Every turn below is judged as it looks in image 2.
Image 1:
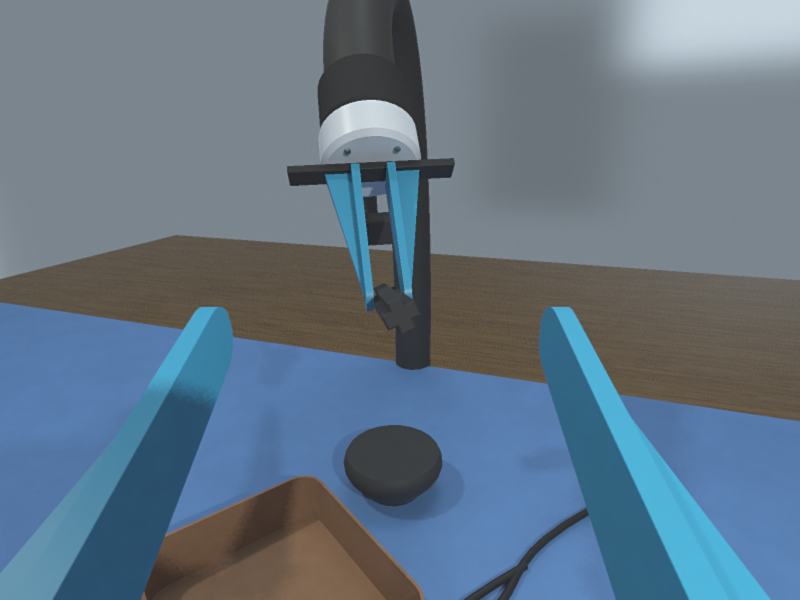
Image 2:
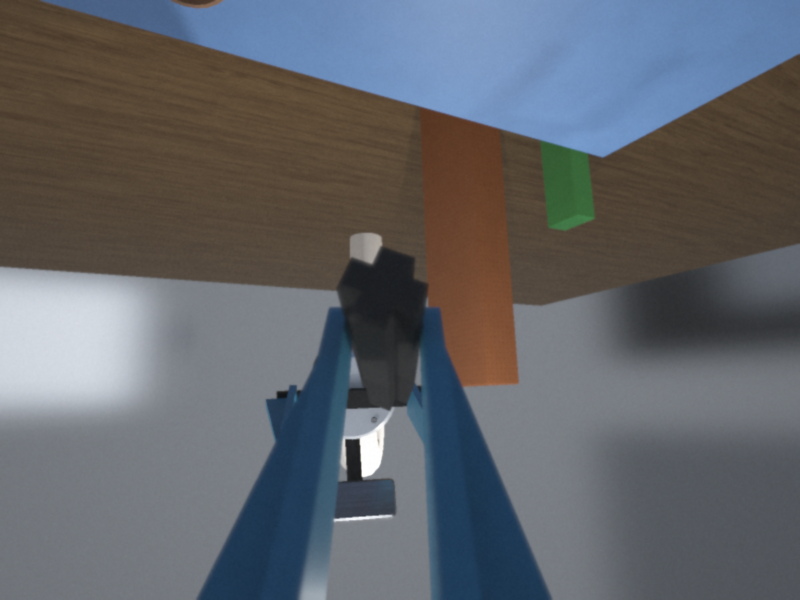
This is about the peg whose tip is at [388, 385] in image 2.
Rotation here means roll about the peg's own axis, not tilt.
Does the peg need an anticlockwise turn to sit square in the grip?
Yes
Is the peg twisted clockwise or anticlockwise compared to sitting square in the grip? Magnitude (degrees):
Clockwise, 21.1 degrees
